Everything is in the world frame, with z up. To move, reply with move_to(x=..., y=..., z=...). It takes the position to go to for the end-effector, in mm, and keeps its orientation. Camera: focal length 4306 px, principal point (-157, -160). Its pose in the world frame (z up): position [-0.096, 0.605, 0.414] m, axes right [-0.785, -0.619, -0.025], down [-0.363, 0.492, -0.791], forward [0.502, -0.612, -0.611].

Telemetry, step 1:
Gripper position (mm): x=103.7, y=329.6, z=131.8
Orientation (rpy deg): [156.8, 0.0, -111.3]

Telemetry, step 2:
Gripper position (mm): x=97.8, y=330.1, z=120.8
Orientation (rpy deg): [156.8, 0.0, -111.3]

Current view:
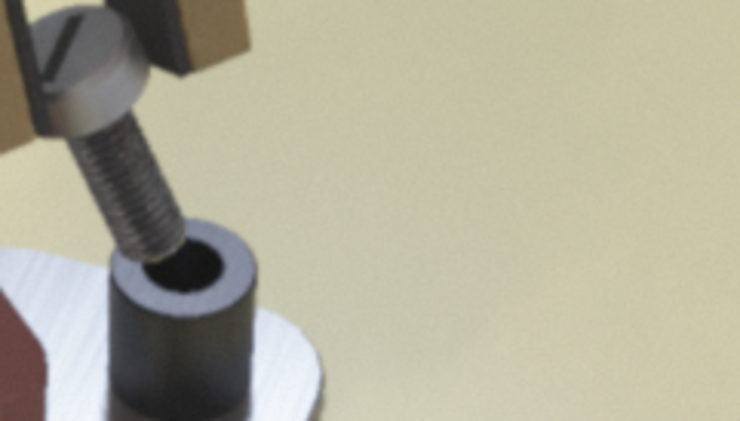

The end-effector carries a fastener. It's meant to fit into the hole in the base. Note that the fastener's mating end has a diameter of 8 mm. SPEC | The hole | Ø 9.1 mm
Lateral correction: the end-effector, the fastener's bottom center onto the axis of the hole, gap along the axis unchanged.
move_to(x=98.3, y=323.4, z=120.8)
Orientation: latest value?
[156.8, 0.0, -111.3]
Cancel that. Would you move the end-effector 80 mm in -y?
move_to(x=97.8, y=250.1, z=120.8)
